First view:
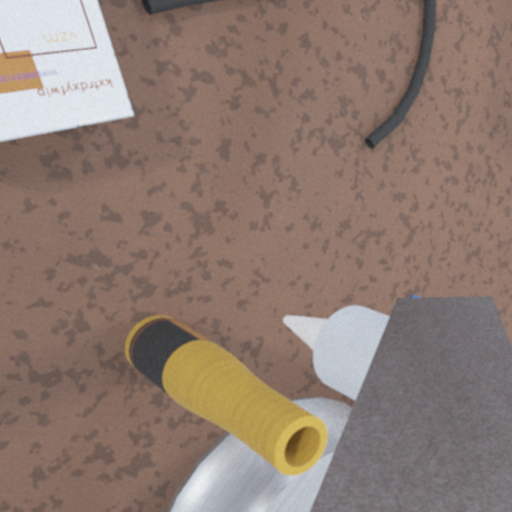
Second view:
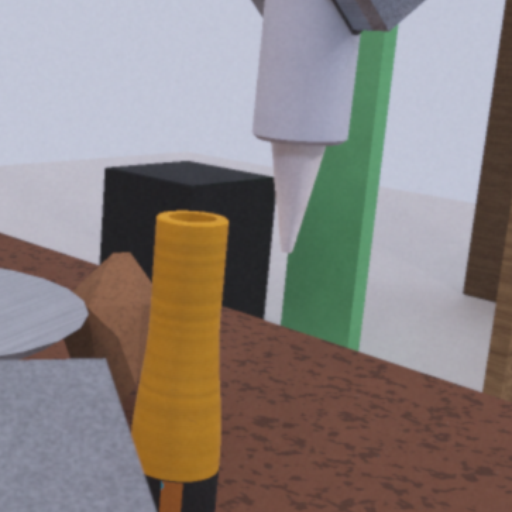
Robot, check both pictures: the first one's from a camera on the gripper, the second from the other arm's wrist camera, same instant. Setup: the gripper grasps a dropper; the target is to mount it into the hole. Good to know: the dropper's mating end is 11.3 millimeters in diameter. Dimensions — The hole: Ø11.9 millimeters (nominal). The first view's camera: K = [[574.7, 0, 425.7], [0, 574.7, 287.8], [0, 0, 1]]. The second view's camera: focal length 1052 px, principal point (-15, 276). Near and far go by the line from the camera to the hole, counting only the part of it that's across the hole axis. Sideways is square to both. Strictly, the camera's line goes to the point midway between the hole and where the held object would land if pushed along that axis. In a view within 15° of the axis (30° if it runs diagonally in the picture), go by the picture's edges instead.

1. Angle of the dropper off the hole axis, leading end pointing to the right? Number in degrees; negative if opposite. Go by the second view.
0
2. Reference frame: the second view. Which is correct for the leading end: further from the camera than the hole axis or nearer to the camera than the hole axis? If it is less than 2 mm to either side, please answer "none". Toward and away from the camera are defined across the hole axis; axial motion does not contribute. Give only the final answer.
nearer
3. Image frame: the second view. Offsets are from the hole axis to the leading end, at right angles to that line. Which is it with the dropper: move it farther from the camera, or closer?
Move it farther from the camera, 31.7 mm.
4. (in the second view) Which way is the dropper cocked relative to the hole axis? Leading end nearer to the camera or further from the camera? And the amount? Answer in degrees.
0°
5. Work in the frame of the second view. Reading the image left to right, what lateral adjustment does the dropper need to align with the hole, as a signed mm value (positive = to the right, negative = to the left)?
-21.5 mm
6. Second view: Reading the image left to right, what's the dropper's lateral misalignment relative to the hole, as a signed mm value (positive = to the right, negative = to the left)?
+21.5 mm
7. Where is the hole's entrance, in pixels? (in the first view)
(302, 446)
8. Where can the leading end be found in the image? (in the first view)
(287, 319)
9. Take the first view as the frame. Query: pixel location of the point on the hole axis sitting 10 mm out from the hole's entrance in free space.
(324, 461)
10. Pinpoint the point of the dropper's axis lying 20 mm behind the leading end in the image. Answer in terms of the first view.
(335, 341)
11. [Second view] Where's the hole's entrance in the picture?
(192, 217)
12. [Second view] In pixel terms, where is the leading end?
(286, 251)
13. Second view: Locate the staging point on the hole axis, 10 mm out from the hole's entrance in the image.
(195, 177)
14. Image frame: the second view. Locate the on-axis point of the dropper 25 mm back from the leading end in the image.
(299, 134)
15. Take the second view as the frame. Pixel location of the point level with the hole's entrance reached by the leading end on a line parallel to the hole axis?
(286, 252)
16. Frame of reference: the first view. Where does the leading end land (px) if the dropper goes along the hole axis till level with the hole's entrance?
(286, 319)
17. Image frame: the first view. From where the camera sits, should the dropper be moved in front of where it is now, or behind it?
behind
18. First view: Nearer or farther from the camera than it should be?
nearer
